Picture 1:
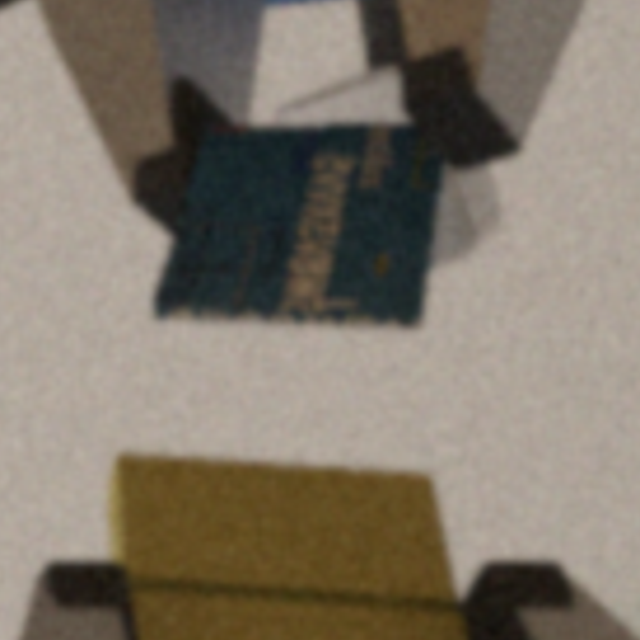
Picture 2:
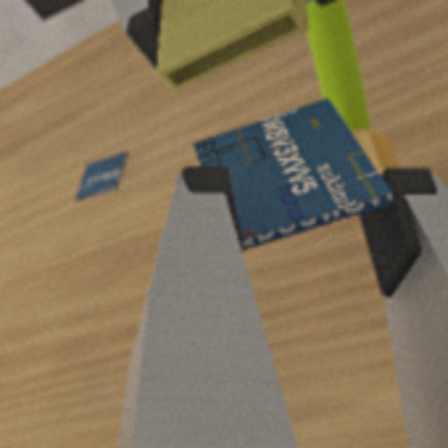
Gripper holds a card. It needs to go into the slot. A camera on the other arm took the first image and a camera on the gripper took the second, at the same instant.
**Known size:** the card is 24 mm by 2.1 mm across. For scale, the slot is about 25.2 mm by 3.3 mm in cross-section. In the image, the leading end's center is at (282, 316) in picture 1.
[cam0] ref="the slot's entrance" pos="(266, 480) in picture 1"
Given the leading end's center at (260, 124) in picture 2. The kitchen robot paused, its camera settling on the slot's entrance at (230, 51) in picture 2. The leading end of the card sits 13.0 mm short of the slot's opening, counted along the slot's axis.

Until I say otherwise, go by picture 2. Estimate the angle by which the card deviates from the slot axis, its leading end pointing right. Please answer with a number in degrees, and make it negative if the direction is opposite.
-11
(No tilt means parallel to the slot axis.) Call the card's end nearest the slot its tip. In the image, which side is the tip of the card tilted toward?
Left
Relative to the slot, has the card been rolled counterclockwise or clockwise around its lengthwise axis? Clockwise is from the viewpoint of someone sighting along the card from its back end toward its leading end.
Clockwise
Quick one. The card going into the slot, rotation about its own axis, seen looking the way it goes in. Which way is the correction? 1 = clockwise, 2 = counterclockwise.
2
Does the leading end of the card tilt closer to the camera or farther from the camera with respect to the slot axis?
Farther
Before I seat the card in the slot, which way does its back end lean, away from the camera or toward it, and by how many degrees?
Toward the camera, by 14 degrees.
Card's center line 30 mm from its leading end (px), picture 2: (305, 217)
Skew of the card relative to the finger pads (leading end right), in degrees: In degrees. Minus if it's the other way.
+2
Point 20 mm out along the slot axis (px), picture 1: (244, 318)
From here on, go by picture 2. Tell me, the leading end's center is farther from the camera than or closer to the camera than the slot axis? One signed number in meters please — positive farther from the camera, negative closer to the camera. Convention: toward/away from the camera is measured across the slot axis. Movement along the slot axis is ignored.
+0.0064
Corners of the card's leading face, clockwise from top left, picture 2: (192, 142), (327, 96), (330, 107), (196, 152)
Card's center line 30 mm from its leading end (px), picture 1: (324, 141)
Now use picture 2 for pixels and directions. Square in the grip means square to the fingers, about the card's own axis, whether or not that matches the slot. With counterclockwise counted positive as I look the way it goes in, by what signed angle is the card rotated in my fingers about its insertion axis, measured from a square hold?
23°
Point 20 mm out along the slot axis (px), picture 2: (231, 123)
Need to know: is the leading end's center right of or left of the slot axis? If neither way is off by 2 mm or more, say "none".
Right
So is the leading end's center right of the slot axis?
Yes
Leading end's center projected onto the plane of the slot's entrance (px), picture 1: (299, 425)
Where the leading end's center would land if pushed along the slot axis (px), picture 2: (258, 78)
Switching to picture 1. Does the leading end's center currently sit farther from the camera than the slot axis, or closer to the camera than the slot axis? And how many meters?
Closer, 0.0072 m
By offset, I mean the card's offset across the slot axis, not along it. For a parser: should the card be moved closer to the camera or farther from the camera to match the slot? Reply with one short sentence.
It should be moved farther from the camera.
